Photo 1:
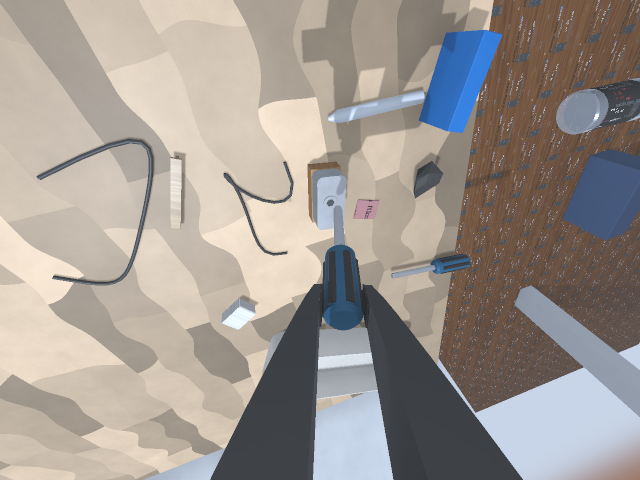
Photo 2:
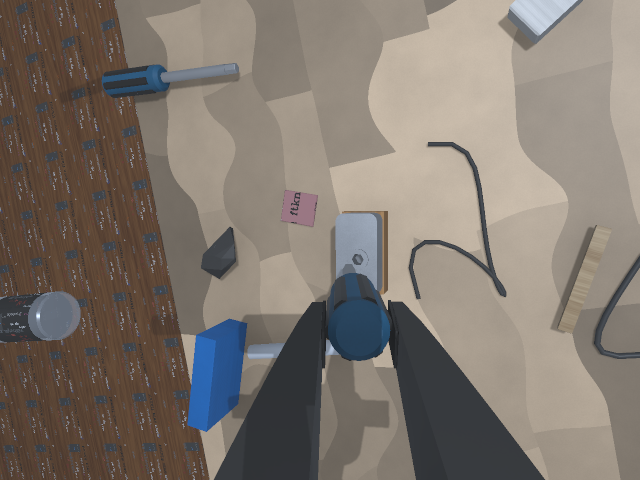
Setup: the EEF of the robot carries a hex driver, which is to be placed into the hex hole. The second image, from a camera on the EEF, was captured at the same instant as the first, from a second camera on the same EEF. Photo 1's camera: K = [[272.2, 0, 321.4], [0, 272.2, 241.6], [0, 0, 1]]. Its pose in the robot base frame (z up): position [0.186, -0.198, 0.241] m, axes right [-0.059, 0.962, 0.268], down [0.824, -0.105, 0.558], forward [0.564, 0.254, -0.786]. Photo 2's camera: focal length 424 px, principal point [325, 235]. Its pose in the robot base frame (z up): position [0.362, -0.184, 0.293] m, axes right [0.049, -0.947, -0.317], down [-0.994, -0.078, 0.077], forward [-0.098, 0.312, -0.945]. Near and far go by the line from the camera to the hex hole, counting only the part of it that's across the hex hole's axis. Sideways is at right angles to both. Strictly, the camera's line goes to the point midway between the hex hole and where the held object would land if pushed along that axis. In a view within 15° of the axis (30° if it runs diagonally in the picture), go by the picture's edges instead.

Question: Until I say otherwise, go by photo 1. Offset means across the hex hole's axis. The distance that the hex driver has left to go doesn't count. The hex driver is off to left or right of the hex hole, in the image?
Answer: Right

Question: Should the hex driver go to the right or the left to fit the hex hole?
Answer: It should go to the left.

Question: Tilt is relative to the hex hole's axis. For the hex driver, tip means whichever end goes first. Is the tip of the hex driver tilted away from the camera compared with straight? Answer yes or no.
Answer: yes

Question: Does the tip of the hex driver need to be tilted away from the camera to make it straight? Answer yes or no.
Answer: no

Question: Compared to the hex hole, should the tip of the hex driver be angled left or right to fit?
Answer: Left.

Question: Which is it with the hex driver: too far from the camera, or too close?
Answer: Too close to the camera, 3 mm.
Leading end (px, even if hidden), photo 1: [337, 208]
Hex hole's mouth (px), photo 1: [330, 202]
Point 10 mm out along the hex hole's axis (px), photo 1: [333, 207]
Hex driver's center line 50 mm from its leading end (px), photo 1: [339, 236]
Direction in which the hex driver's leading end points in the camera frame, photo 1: [0.02, -0.57, 0.82]
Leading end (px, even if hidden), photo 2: [348, 269]
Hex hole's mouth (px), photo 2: [357, 259]
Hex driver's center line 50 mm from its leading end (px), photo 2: [351, 284]
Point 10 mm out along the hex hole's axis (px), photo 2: [354, 261]
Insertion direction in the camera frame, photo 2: [0.32, -0.08, 0.95]
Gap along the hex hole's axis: 0.022 m
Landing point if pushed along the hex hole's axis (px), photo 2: [356, 264]
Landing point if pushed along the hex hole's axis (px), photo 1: [331, 199]
